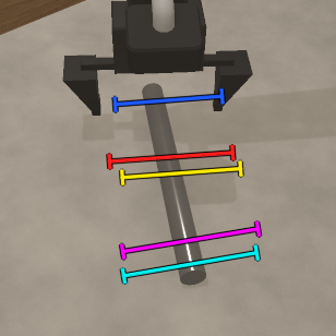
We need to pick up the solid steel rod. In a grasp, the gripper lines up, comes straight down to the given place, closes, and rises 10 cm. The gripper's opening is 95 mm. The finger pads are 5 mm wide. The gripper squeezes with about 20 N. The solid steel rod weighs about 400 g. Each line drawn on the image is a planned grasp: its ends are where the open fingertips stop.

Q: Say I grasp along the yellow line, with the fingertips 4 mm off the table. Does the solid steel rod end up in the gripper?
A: Yes.
